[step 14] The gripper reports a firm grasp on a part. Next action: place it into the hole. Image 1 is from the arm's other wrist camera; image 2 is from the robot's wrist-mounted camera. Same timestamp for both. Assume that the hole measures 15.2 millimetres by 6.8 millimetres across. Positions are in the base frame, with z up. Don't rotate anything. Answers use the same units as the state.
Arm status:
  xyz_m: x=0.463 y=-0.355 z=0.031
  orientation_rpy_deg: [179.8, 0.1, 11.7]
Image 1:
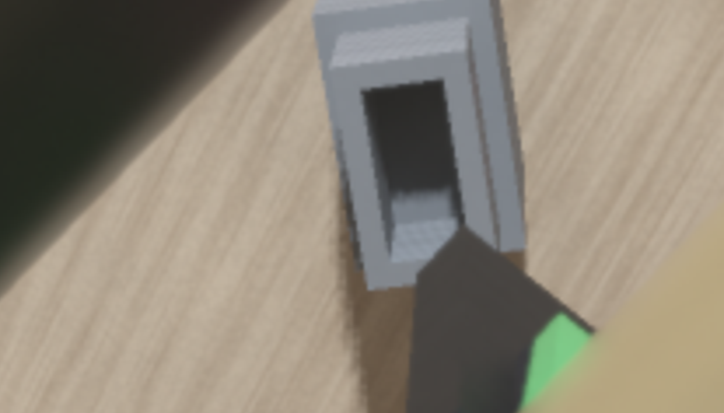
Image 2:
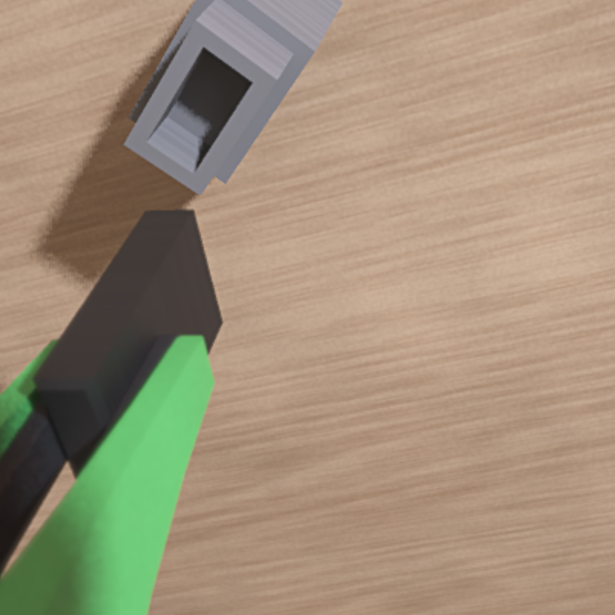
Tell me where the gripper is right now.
x=0.463 y=-0.355 z=0.031
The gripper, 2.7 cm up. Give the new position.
x=0.463 y=-0.355 z=0.058
